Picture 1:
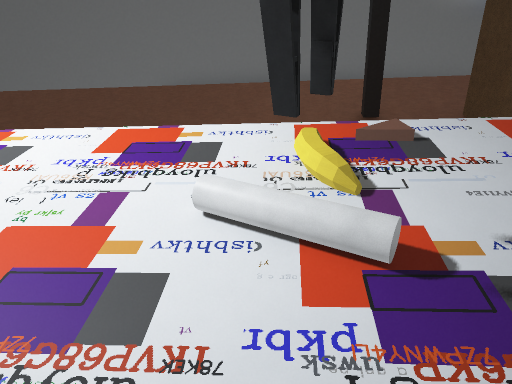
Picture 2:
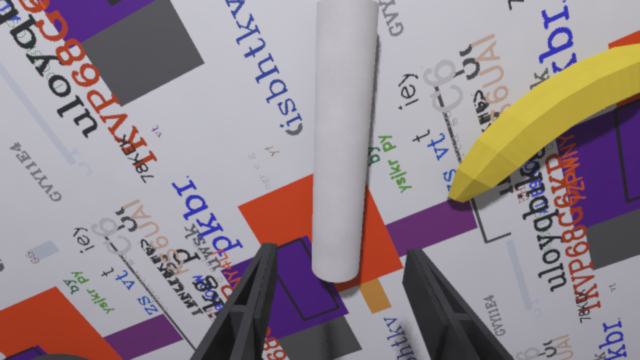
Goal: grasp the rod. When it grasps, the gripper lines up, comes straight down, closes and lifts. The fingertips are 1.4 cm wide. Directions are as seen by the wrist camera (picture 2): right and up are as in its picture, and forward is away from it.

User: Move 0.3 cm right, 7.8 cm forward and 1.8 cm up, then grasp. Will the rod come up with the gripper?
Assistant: Yes

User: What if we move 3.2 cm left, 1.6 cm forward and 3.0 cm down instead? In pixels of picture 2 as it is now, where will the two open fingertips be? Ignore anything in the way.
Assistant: (198, 329) and (309, 333)

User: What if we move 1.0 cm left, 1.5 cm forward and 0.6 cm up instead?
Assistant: (255, 235) and (366, 240)
